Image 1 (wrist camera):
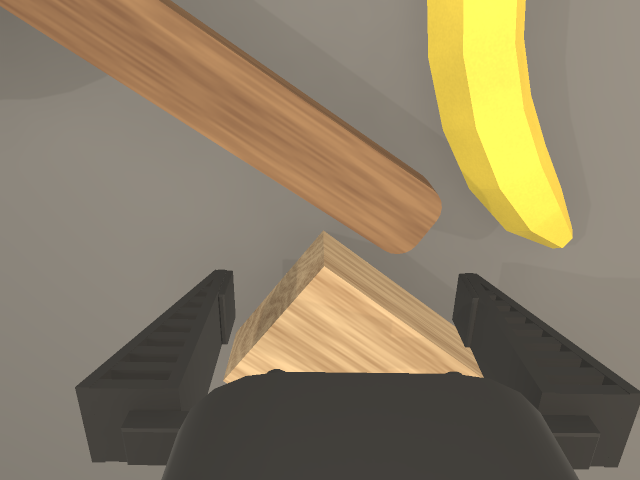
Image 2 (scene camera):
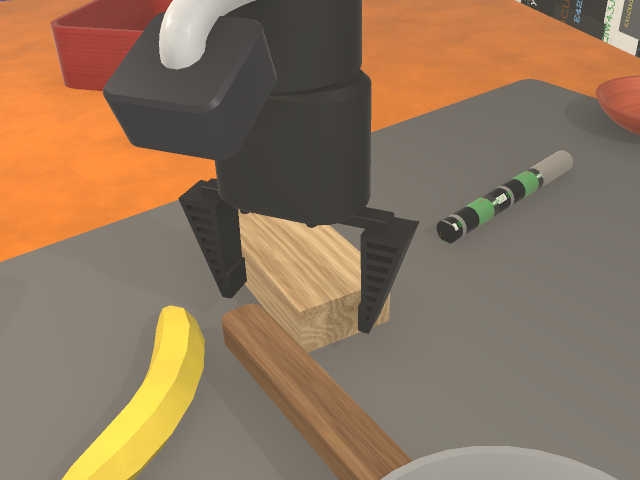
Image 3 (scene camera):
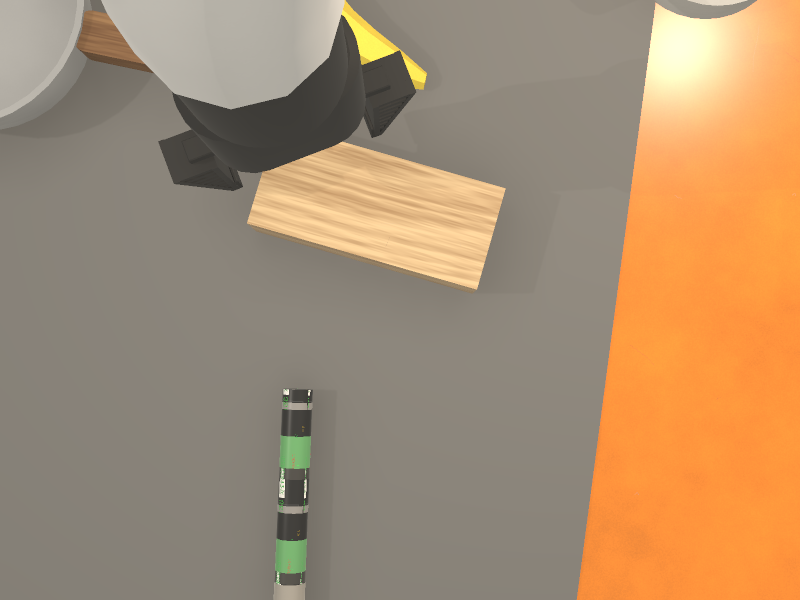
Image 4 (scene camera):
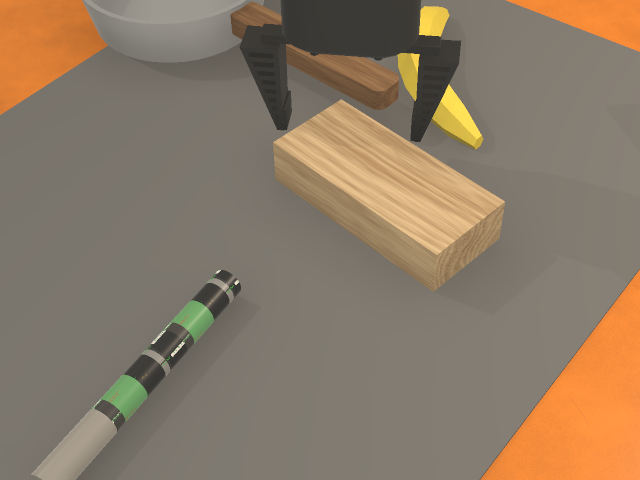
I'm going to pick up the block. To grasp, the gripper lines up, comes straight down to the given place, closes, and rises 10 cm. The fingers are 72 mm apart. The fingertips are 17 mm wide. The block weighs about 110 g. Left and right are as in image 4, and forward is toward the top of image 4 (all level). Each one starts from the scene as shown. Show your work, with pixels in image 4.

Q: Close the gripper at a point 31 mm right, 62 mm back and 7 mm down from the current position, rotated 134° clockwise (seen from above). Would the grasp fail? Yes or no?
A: Open fingertips: (357, 237) and (458, 180)
Their height above the table: 14 mm
Way in: clear.
The fingers overlap it by 15 mm from their tips.
Width at the pads: 56 mm
Once gripped, the pads press on it about 5° from head-on.
Weight: about 110 g
Center of mass: (384, 189), 20 mm horizontally from the middle of where it's gripped
The pads can hold that.
Answer: No

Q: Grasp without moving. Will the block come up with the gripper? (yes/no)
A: Open fingertips: (289, 121) and (411, 131)
Their height above the table: 20 mm
Way in: clear.
The fingers overlap it by 8 mm from their tips.
They meet a corner or a slope.
That's too steep for friction to hold.
Answer: no

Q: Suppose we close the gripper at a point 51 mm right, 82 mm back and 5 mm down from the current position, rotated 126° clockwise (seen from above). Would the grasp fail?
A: Open fingertips: (405, 267) and (492, 196)
Their height above the table: 16 mm
Way in: clear.
The fingers overlap it by 13 mm from their tips.
Width at the pads: 54 mm
Once gripped, the pads press on it head-on.
Weight: about 110 g
Center of mass: (384, 189), 48 mm horizontally from the middle of where it's gripped
The pads can hold that.
Answer: No

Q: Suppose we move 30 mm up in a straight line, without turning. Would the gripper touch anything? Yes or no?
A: Path of the gripper's tip: (350, 126) to (350, 85)
Height above the table: 20 mm to 50 mm
Nothing is in the way.
Answer: No

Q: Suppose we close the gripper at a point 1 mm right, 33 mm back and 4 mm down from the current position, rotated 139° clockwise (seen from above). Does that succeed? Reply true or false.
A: Open fingertips: (298, 193) and (405, 146)
Their height above the table: 16 mm
Way in: clear.
The fingers overlap it by 12 mm from their tips.
Width at the pads: 58 mm
Once gripped, the pads press on it about 10° from head-on.
Weight: about 110 g
Center of mass: (384, 189), 22 mm horizontally from the middle of where it's gripped
The pads can hold that.
Answer: true
